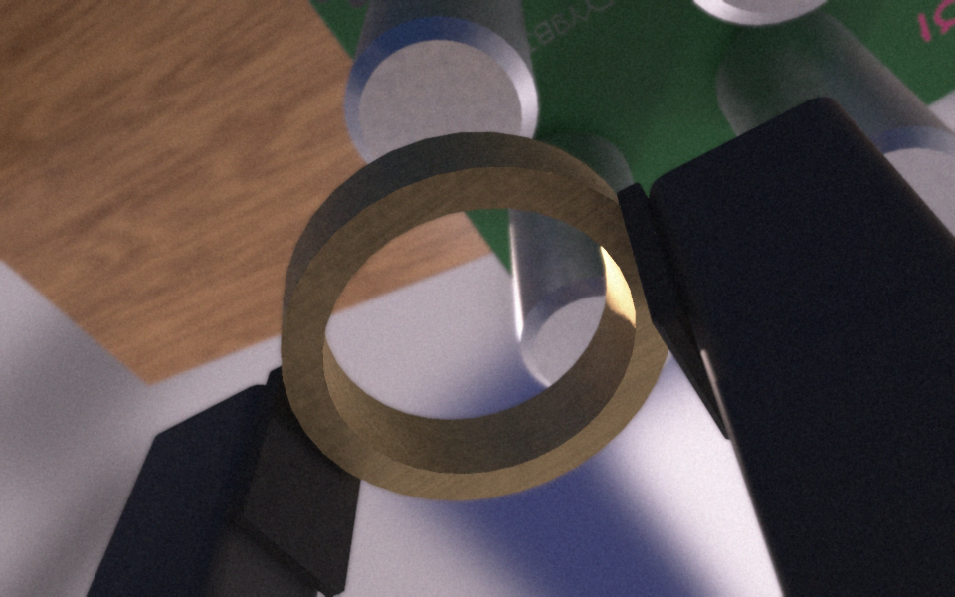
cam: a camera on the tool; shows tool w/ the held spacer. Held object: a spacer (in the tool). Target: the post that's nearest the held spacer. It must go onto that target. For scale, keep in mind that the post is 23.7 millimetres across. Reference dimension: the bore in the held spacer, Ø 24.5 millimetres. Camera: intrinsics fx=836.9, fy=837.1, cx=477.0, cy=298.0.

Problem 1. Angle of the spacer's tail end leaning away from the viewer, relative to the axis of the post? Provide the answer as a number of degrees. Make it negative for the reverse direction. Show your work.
If it were straight, the spacer would be seen about 38° from end-on
It's seen about 32° from end-on
Its tail end leans 38 - 32 = 6° toward the viewer, so its leading end points away from the viewer
Answer: -6

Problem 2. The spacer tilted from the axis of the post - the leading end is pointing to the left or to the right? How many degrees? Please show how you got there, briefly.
Leading end at (467, 304)
10 mm back along its center line: (489, 372)
If it were straight, that would be at (468, 385)
The difference has a component of 20.9 px to the right
At about 13.28 px/mm, that's 20.9 / 13.28 = 1.6 mm
Its tail end leans asin(1.6 / 10) = 9° that way, so its leading end points to the left
Answer: 9° left

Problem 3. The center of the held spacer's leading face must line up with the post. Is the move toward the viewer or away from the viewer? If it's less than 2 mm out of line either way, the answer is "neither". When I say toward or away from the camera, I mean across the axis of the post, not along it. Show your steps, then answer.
Leading end at (467, 304), post at (440, 120)
Gap along the axis ≈ 37.0 mm
Pushed straight on, it lands at (467, 116)
Its miss has a component of 4.3 px toward the viewer
Scale that way ≈ 7.7 px/mm
Offset = 4.3 / 7.7 = 0.6 mm
Answer: neither

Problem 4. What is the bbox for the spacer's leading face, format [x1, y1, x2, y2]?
[283, 130, 640, 444]

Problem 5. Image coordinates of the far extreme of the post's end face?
(439, 191)

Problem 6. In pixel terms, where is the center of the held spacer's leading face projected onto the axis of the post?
(430, 308)
